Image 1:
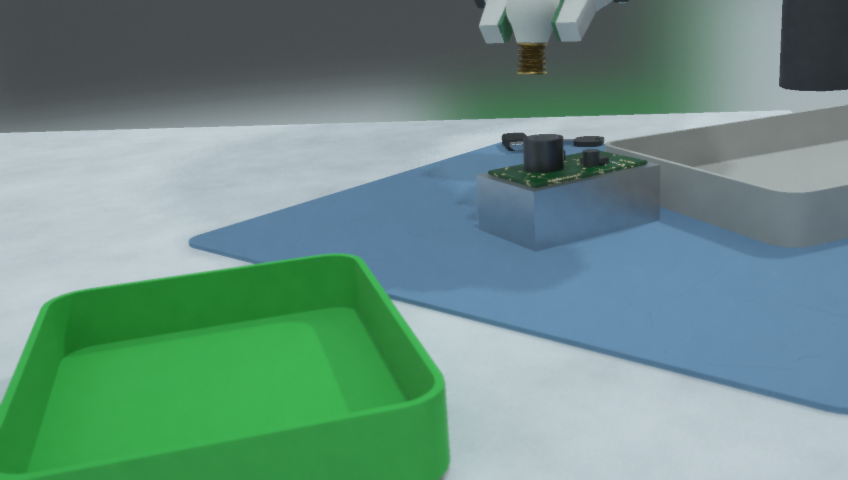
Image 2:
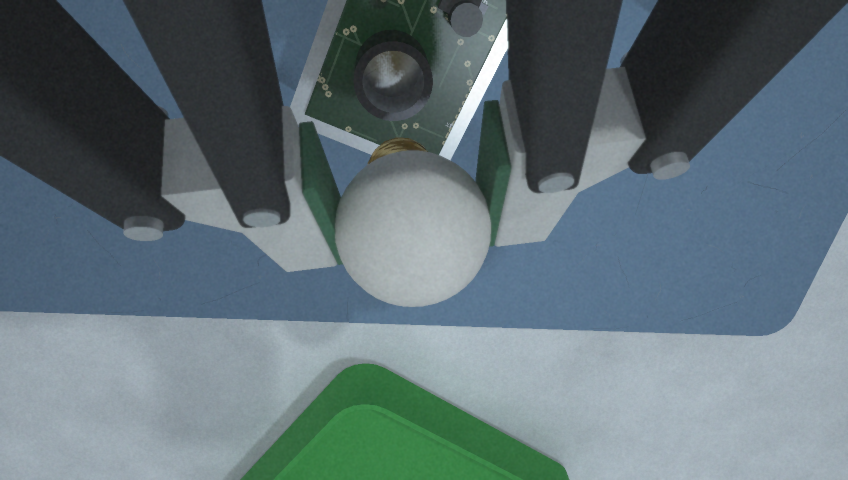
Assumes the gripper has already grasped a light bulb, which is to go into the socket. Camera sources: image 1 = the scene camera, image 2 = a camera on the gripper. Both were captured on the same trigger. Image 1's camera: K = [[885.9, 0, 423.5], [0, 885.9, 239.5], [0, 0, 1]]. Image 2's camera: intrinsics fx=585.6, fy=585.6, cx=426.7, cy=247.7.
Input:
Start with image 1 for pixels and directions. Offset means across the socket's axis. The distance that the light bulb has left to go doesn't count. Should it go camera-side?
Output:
No.

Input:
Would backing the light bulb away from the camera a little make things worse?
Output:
No

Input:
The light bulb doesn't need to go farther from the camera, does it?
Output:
Yes, it does.

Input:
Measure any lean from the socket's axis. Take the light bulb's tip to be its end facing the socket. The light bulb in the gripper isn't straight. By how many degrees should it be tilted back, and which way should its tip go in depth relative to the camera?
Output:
3°, tip away from the camera

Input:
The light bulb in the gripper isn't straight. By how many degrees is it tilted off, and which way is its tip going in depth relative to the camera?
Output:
3°, tip toward the camera

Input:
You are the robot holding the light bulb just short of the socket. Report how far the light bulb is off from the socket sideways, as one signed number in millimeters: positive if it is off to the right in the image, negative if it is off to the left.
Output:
-4.4 mm

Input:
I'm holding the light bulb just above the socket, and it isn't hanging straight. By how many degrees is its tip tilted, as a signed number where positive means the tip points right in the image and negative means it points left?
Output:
-3°
